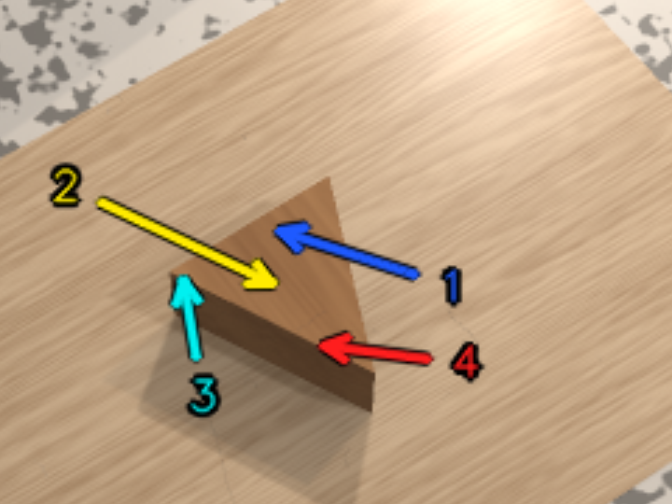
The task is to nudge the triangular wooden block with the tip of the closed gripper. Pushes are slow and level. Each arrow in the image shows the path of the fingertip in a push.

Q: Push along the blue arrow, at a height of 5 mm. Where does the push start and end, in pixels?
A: From (414, 274) to (280, 231)

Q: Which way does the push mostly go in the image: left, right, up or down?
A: left

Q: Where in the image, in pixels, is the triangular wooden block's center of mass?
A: (291, 293)

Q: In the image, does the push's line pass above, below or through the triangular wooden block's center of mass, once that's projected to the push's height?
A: Above it

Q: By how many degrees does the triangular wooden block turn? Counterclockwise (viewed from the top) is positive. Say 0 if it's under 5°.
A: 41
